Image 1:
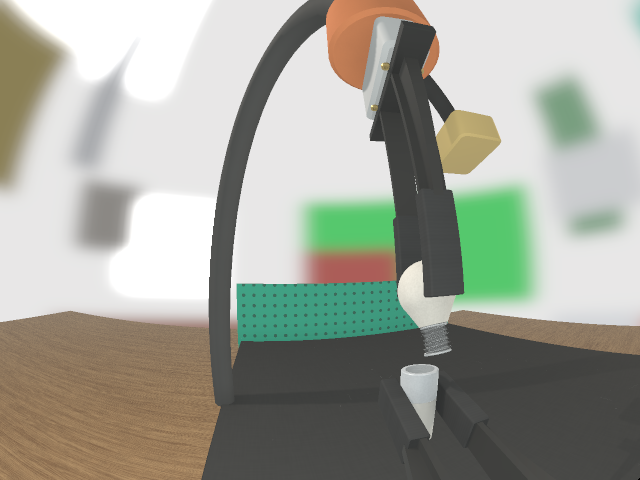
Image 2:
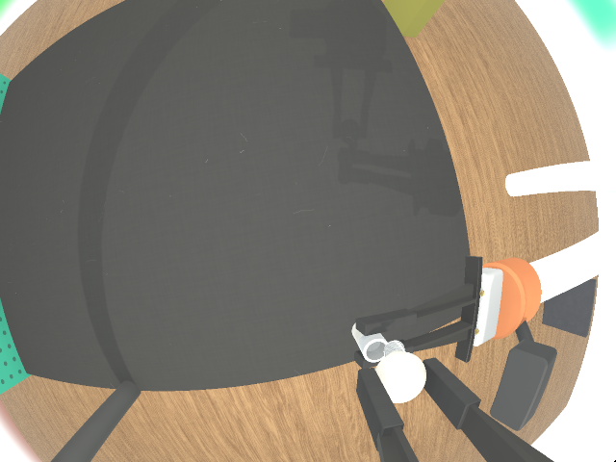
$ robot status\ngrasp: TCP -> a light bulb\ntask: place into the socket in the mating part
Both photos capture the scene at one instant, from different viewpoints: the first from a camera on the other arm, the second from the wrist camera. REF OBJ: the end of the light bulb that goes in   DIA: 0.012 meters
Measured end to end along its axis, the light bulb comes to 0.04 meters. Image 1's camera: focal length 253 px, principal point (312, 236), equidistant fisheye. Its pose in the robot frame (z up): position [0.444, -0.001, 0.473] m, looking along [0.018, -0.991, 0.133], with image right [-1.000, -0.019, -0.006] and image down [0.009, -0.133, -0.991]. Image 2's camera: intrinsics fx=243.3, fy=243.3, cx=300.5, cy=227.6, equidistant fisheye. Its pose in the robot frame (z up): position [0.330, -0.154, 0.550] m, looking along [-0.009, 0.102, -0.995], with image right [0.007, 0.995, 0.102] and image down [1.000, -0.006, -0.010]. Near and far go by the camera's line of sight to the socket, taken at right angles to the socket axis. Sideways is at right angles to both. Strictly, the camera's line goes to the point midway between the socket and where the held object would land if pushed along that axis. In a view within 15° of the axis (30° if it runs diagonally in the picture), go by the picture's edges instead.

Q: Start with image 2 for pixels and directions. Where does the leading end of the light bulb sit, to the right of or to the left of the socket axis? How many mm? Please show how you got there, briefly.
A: Leading end at (393, 348), socket at (376, 351)
Gap along the axis ≈ 7.8 mm
Pushed straight in, it lands at (389, 342)
Its miss has a component of 15.1 px to the right
Scale that way ≈ 1.71 px/mm
Offset = 15.1 / 1.71 = 8.8 mm
So: 8.8 mm right
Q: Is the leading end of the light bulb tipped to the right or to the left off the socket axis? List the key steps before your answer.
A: Leading end at (393, 348)
30 mm back along its center line: (400, 381)
If it were straight, that would be at (415, 375)
The difference has a component of 15.6 px to the left
At about 2.21 px/mm, that's 15.6 / 2.21 = 7.1 mm
Its tail end leans asin(7.1 / 30) = 14° that way, so its leading end points to the right
So: right
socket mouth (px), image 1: (419, 368)
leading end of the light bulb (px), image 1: (437, 353)
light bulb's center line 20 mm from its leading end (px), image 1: (430, 306)
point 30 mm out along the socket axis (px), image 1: (420, 300)
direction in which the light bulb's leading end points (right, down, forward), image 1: [0.07, 0.89, -0.45]
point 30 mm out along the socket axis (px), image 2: (393, 377)
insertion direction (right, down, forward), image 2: [0.00, 0.01, 1.00]
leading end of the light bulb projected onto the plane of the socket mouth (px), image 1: (437, 371)
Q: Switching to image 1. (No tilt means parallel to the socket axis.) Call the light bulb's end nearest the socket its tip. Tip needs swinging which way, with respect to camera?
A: Away from the camera.
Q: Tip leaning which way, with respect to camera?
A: Toward the camera.
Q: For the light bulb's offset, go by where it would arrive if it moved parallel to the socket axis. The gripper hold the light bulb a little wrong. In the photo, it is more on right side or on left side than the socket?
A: Right side
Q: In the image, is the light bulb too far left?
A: No
